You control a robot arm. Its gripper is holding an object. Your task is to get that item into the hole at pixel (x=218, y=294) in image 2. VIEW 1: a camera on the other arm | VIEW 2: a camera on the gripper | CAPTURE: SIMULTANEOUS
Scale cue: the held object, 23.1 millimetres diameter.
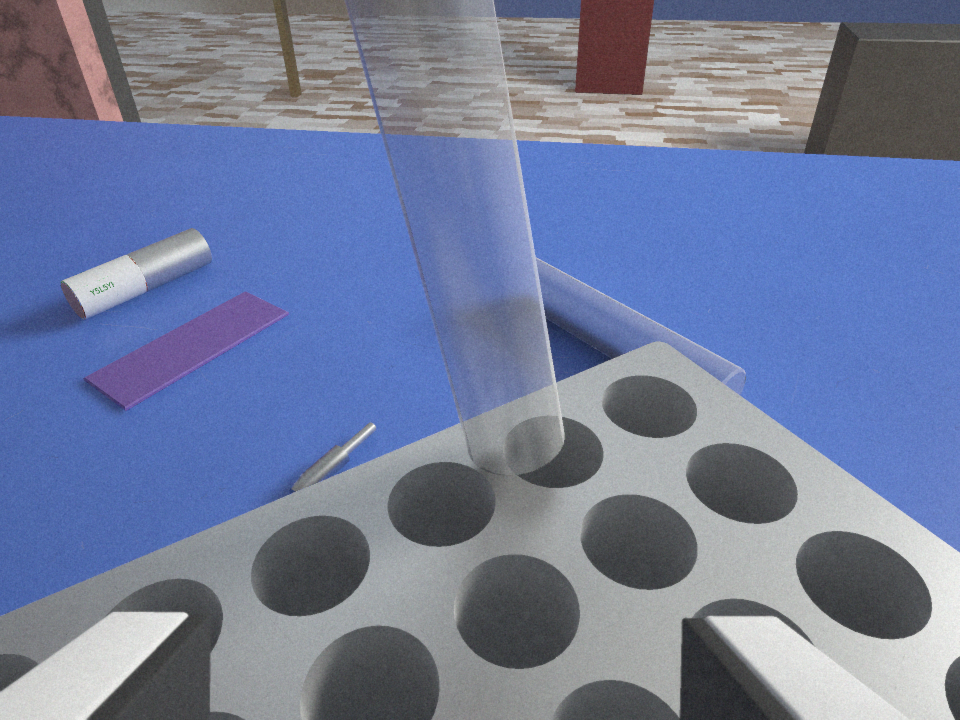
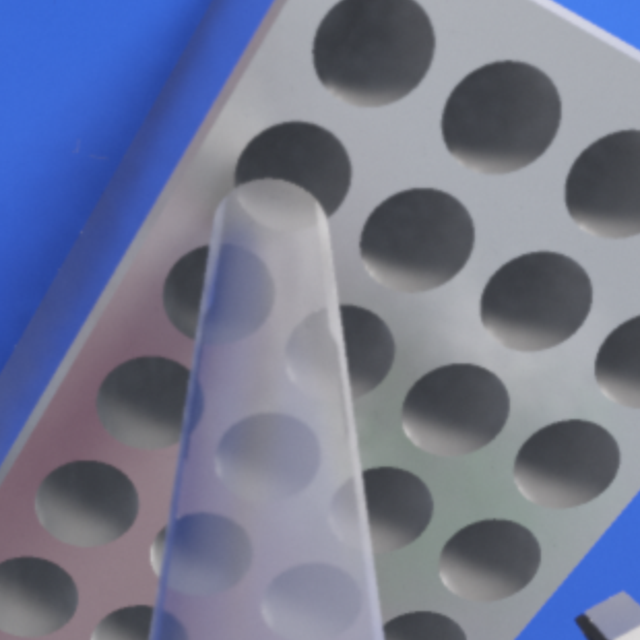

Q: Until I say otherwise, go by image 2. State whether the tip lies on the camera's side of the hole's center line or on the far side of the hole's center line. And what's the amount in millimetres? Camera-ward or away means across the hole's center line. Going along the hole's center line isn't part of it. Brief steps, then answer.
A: Image 2: tip at (269, 228), hole at (218, 294)
Image 1: tip at (516, 443), hole at (441, 501)
Let g be the gap along the axis, d the offset away from image 2's camera, and s the offset to the right in image 2
s ≈ 14.6 mm
In image 2 it looks -10.7 mm out along the axis: 0.5 g + 0.87 d - 0.07 s = -10.7
In image 1 it looks 11.8 mm out along the axis: 0.65 g - 0.72 d - 0.25 s = 11.8
Solving: g = 7.0 mm, d = -15.1 mm
Answer: Camera's side, 15.1 mm
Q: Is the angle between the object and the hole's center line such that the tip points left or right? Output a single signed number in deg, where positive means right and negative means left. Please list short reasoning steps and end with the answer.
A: Tip at (269, 228)
50 mm back along its center line: (268, 380)
If it were straight, that would be at (330, 371)
The difference has a component of 61.5 px left
At about 6.79 px/mm, that's 61.5 / 6.79 = 9.1 mm
Its back end leans asin(9.1 / 50) = 10° that way, so its tip points right
Answer: 10
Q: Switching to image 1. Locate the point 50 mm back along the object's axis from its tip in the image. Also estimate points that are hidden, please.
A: (475, 254)
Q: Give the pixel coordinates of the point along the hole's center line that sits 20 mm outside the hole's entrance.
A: (436, 439)
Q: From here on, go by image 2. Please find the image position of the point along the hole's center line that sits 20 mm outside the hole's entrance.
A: (230, 345)
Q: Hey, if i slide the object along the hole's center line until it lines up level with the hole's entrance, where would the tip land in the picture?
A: (264, 215)
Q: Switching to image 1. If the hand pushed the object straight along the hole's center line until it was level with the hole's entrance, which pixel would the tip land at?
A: (515, 463)
